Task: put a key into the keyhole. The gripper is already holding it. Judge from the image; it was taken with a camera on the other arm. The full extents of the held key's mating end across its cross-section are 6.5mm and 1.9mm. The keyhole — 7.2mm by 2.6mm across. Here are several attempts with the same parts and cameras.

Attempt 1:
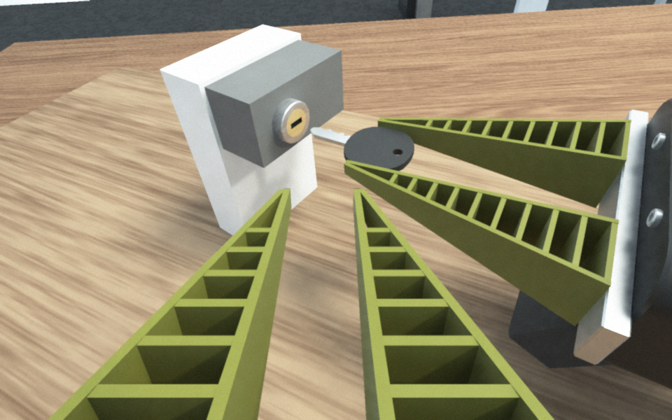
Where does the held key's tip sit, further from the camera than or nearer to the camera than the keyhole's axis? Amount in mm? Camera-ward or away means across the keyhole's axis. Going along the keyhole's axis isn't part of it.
further, 4 mm
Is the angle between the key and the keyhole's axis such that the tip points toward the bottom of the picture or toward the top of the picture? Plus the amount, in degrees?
down, 4°
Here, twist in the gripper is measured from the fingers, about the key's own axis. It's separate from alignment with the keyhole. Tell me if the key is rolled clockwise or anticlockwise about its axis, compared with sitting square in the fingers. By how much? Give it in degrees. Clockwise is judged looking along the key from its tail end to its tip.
clockwise, 3°

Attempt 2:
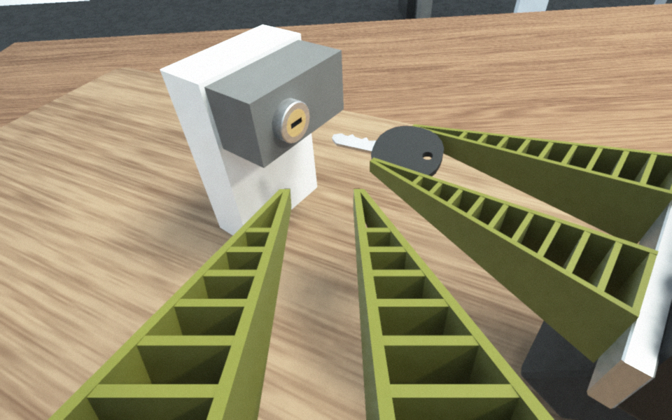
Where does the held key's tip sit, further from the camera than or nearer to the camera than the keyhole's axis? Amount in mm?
further, 4 mm
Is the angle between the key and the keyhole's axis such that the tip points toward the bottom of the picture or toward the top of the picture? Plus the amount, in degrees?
down, 8°
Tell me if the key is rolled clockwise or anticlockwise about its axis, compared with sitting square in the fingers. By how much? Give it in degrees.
anticlockwise, 14°

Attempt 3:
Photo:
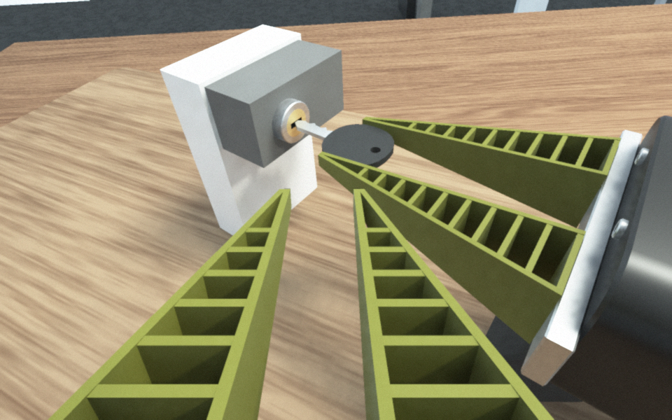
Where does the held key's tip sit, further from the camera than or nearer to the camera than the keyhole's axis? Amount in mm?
0 mm
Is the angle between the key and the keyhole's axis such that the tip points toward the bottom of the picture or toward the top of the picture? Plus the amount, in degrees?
0°
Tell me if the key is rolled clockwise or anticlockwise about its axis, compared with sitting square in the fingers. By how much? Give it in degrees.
0°

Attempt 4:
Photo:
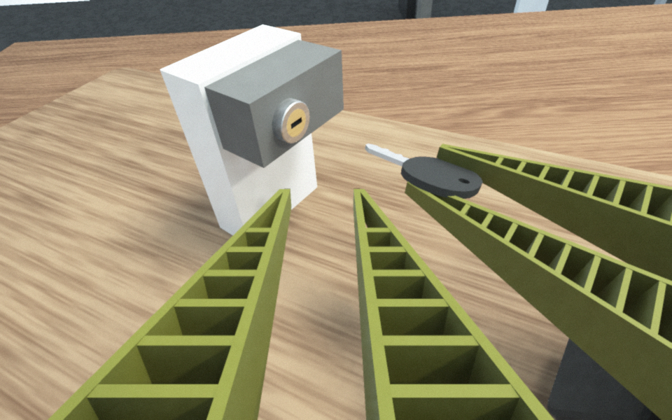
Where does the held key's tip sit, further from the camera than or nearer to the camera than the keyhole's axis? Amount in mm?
further, 1 mm
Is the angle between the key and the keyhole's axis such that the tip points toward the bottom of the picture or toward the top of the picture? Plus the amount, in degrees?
up, 1°
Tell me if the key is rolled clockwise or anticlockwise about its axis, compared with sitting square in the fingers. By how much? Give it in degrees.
clockwise, 18°

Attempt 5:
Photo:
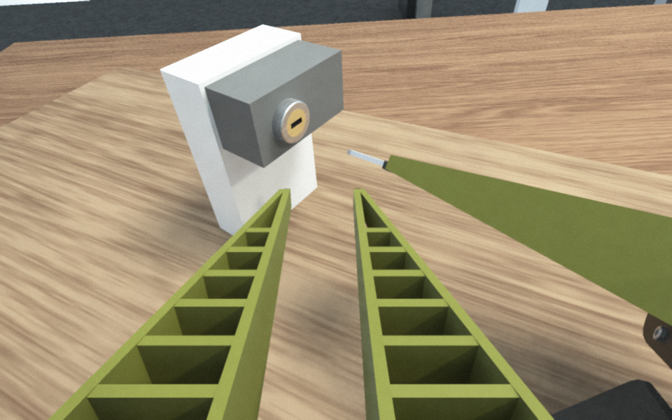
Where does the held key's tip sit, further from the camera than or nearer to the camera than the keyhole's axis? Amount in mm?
further, 3 mm
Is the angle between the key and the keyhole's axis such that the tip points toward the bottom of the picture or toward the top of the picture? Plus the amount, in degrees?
down, 2°
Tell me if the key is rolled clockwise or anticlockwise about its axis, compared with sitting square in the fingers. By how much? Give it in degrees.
anticlockwise, 5°
